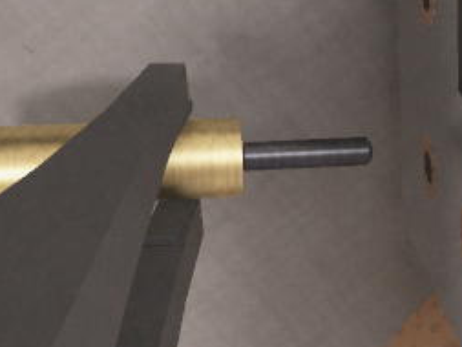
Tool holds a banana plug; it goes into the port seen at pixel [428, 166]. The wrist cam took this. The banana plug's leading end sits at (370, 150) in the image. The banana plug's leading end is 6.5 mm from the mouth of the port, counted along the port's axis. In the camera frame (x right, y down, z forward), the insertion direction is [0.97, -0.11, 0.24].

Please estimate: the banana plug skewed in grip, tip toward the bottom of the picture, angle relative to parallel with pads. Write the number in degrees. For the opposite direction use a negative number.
+4
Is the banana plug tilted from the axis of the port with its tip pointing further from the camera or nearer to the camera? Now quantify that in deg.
Further, 2 degrees
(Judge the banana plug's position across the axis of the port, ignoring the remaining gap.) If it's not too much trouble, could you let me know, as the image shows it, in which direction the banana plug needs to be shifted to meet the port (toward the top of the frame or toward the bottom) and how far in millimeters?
Toward the bottom of the frame, 3.1 mm
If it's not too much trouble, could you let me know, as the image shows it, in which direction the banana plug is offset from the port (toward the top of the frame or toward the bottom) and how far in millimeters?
Toward the top of the frame, 3.1 mm
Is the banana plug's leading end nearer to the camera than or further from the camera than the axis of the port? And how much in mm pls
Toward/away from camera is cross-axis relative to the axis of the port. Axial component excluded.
Further, 7.0 mm
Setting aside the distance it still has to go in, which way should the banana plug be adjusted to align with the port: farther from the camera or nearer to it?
Nearer
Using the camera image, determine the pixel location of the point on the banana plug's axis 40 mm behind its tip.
(68, 164)
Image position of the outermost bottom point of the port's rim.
(430, 183)
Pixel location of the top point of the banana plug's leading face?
(369, 140)
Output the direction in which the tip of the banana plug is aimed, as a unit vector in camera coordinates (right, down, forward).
[0.96, -0.05, 0.26]
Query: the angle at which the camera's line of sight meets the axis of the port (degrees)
78 degrees
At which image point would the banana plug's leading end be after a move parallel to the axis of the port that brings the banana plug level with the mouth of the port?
(415, 145)
